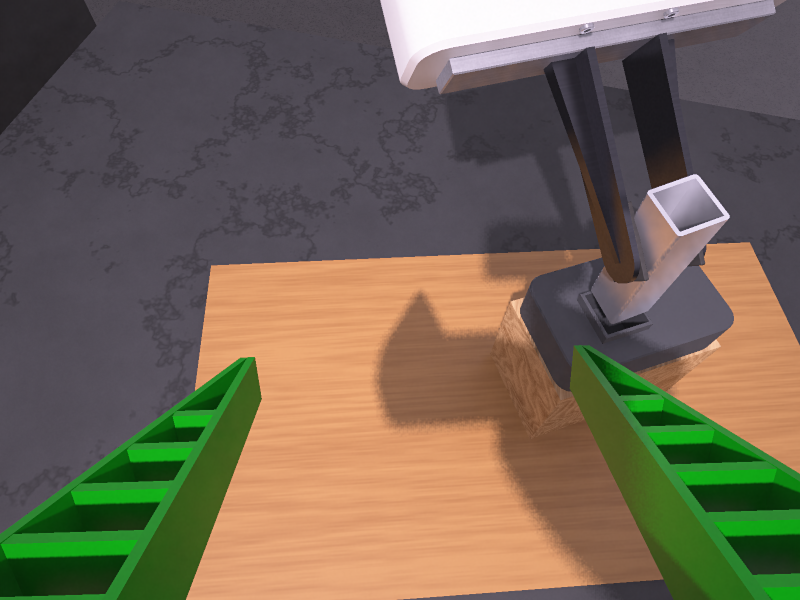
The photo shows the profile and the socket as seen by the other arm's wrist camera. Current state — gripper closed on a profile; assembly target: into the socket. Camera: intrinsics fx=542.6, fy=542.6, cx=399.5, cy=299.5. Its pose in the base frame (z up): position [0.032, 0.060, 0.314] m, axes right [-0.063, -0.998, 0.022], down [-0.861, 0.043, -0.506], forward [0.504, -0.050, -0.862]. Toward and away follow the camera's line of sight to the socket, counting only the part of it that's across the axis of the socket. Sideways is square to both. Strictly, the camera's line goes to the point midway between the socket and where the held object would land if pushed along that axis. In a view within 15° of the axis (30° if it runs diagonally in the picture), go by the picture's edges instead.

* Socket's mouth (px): (616, 308)
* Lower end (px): (619, 299)
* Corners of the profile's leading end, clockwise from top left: (589, 288), (627, 274), (650, 310), (611, 324)
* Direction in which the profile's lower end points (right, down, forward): [0.06, 0.43, 0.90]
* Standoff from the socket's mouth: 4.5 mm
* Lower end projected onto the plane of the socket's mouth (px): (616, 303)
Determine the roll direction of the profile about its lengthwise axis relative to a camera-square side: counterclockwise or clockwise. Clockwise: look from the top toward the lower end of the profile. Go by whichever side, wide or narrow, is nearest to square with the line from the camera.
Clockwise
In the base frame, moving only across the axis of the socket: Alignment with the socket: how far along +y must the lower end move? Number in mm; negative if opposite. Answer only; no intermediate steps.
+0.4
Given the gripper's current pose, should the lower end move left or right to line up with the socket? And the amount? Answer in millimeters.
1.4 mm right
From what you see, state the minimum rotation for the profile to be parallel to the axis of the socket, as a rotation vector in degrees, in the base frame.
[5, 5, 0]
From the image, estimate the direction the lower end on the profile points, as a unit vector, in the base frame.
[0.08, -0.08, -0.99]
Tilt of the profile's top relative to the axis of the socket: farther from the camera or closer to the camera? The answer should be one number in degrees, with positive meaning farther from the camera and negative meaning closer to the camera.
-7
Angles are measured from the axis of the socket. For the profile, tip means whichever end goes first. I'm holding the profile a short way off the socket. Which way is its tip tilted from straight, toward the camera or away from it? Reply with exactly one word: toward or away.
away
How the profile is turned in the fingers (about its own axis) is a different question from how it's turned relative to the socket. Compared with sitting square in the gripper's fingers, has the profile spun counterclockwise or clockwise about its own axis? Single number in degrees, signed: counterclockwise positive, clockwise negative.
+3
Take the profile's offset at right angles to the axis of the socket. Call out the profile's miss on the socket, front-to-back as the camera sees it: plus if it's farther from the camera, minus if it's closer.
+2.0 mm
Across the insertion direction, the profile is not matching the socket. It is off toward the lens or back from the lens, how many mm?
Back from the lens, 2.0 mm.
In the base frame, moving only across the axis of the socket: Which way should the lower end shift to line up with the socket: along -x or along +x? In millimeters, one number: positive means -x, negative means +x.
+2.4
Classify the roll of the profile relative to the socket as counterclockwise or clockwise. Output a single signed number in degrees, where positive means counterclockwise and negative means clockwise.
+1
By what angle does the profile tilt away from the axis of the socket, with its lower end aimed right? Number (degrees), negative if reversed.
0
